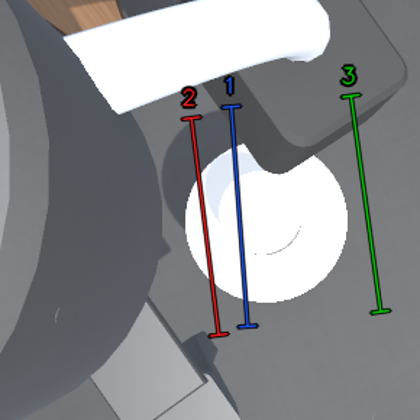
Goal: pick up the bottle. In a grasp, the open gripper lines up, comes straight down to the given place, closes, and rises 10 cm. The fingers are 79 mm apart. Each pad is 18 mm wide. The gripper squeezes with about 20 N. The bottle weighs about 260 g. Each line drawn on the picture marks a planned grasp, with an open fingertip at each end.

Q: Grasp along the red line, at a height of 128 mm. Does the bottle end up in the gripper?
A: No
